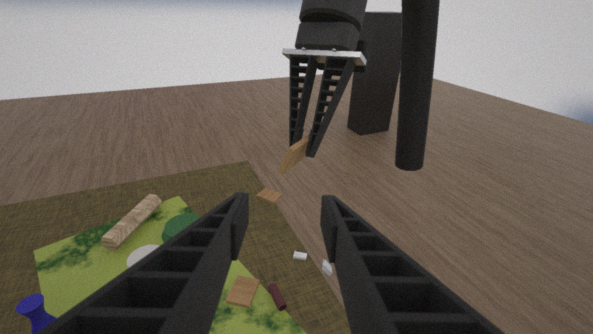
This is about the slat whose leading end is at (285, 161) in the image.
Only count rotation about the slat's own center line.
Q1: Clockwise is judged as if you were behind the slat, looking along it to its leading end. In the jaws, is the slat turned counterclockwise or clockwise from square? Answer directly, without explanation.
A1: Counterclockwise
